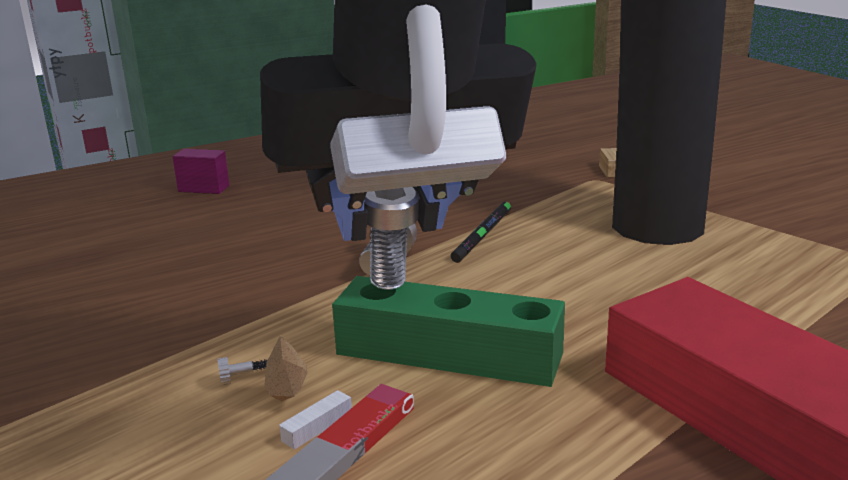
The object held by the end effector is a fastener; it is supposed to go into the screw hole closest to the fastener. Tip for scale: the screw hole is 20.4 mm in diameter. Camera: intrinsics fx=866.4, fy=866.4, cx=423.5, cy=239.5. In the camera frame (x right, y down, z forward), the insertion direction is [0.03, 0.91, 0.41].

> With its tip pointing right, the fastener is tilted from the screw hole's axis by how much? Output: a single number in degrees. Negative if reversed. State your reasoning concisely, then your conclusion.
Tip at (387, 280)
50 mm back along its center line: (389, 201)
If it were straight, that would be at (383, 196)
The difference has a component of 6.2 px right
At about 1.89 px/mm, that's 6.2 / 1.89 = 3.3 mm
Its top leans asin(3.3 / 50) = 4° that way, so its tip points left
=> -4
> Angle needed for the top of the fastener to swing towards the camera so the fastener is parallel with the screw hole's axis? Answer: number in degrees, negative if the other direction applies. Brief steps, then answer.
If it were straight, the fastener would be seen about 63° from end-on
It's seen about 56° from end-on
Its top leans 63 - 56 = 7° towards the camera, so its tip points away from the camera
=> -7
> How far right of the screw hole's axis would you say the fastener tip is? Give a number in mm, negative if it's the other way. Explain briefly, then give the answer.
Tip at (387, 280), screw hole at (377, 291)
Gap along the axis ≈ 6.3 mm
Pushed straight in, it lands at (388, 290)
Its miss has a component of 10.4 px right
Scale that way ≈ 1.79 px/mm
Offset = 10.4 / 1.79 = 5.8 mm
=> 5.8
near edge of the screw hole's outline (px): (378, 299)
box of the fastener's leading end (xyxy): [371, 271, 403, 289]
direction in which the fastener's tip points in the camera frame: [-0.04, 0.85, 0.52]
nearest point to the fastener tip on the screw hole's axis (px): (377, 281)
